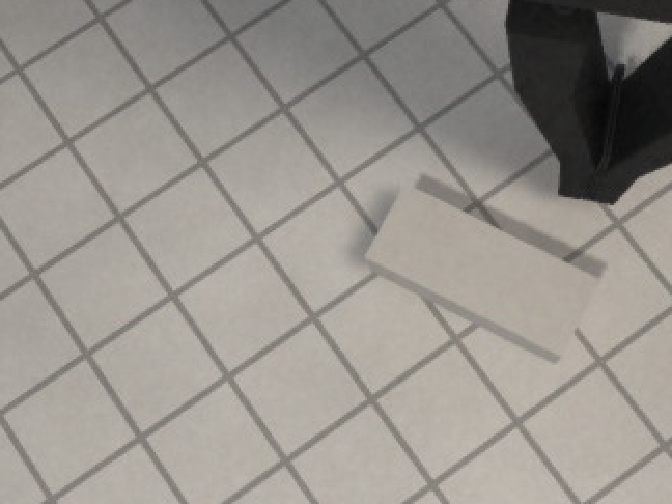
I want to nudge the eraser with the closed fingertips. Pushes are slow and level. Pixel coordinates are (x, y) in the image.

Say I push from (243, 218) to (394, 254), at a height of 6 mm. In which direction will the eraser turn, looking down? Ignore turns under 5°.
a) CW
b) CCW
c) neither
c
